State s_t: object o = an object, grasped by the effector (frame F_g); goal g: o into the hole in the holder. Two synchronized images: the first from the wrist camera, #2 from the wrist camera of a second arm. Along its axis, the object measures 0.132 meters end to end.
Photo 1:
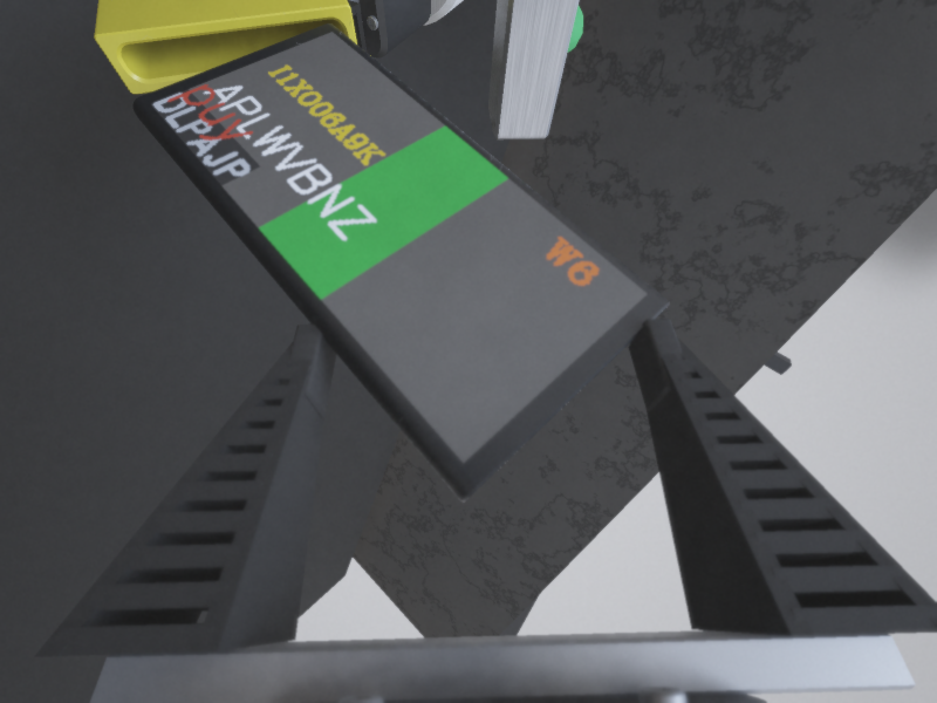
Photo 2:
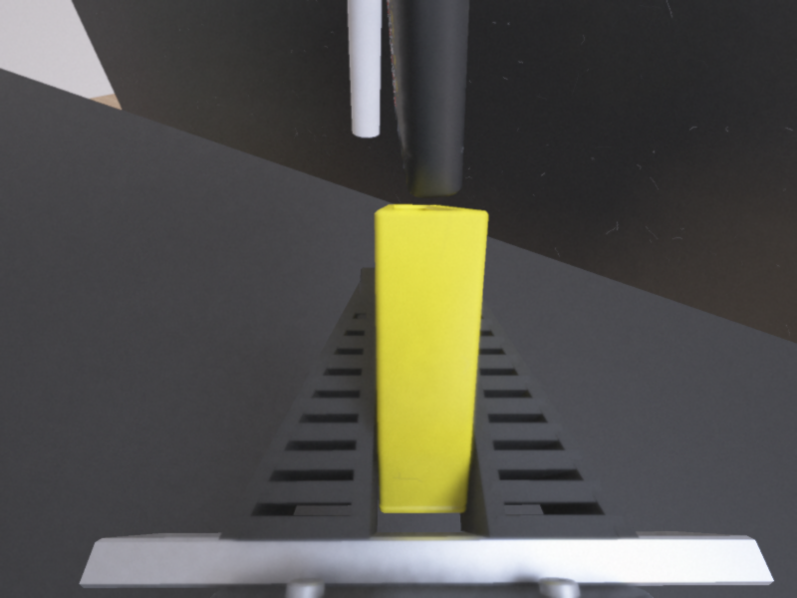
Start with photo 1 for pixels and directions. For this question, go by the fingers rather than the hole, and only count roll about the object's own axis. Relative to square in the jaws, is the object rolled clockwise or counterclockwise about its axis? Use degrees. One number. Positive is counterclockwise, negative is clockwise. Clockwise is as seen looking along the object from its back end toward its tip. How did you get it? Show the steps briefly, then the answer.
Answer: Across its tip, its midline runs from [139, 115] to [335, 35]
Square in the fingers, that would run from [146, 123] to [333, 26]
So it's rolled about 5° clockwise
Answer: -5

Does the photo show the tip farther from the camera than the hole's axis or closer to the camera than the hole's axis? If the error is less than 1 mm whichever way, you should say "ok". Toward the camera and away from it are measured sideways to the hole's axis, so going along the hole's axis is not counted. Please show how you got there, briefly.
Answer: Photo 1: tip at [246, 71], hole at [241, 50]
Photo 2: tip at [418, 144], hole at [416, 206]
Let g be the gap along the axis, d the offset away from photo 1's camera, and s the offset to the right in photo 1
s ≈ 0.0 mm
In photo 1 it looks 5.2 mm out along the axis: 0.39 g + 0.92 d = 5.2
In photo 2 it looks 13.6 mm out along the axis: 1.0 g - 0.02 s = 13.6
Solving: g = 13.6 mm, d = -0.1 mm
Answer: ok

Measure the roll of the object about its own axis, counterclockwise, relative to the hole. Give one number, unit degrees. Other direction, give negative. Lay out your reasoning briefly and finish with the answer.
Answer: Across its tip, its midline runs from [139, 115] to [335, 35]
Matched to the hole, that would run from [138, 112] to [336, 37]
So it's rolled about 1° counterclockwise
Answer: 1

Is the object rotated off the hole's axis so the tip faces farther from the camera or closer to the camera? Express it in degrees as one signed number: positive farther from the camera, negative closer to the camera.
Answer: -1

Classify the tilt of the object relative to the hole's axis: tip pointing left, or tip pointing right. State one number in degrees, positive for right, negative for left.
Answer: -22

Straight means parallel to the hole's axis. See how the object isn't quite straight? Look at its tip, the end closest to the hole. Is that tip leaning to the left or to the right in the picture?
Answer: Left
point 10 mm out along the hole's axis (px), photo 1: [244, 66]
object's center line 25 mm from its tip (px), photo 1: [293, 117]
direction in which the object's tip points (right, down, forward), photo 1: [-0.67, -0.69, 0.26]
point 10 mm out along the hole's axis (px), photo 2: [417, 161]
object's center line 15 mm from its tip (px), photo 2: [416, 65]
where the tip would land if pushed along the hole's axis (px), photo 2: [417, 206]
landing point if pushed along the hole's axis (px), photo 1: [241, 49]
